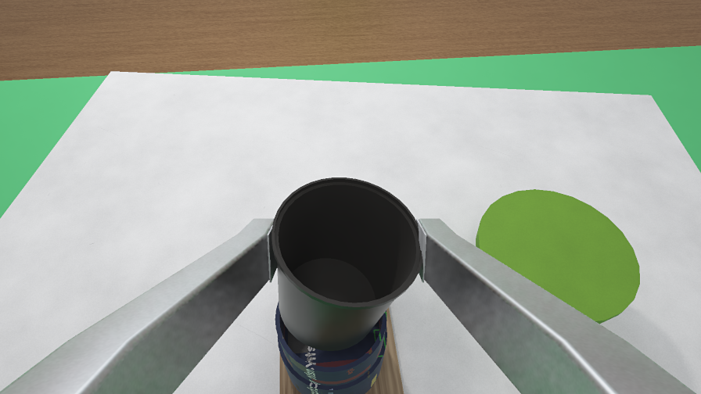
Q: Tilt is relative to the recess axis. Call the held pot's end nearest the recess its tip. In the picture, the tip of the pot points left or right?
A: left

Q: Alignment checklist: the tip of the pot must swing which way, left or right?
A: right

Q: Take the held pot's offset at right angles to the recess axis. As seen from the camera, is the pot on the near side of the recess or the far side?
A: far
